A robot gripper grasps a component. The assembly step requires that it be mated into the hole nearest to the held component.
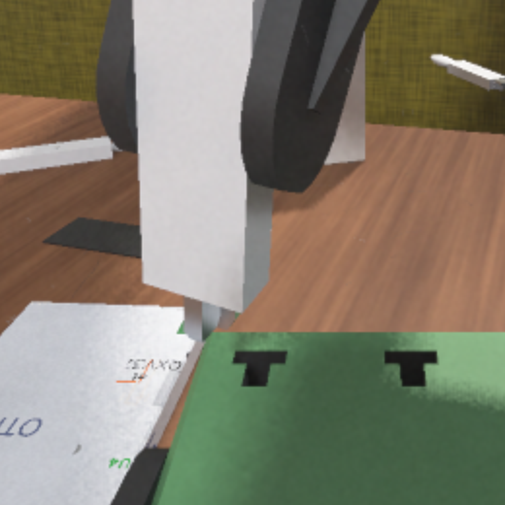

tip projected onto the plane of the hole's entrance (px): (213, 393)
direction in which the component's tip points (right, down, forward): [-0.10, 0.91, 0.41]
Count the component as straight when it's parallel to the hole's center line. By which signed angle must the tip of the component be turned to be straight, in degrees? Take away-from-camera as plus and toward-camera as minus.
-3°
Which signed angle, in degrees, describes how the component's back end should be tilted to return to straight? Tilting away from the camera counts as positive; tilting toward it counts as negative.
+3°
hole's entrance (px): (257, 368)
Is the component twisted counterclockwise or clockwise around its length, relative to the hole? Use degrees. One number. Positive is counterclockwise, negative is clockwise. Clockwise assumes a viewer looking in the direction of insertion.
-19
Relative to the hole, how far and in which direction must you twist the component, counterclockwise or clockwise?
Twist it 19° counterclockwise.
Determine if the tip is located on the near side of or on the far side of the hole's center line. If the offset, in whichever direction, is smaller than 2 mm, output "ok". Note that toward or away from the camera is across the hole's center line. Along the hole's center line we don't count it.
near side
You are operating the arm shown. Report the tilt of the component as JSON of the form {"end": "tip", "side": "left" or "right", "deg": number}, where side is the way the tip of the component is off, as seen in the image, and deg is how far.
{"end": "tip", "side": "left", "deg": 5}
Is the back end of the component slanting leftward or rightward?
It slants rightward.
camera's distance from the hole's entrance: 8.9 cm
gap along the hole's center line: 0.0088 m
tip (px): (206, 329)
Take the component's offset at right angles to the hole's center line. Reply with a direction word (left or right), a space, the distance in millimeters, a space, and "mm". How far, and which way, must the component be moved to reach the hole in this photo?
right 5.3 mm
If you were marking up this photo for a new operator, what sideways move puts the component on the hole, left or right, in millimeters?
Right, 5.3 mm
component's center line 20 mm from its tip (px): (207, 163)
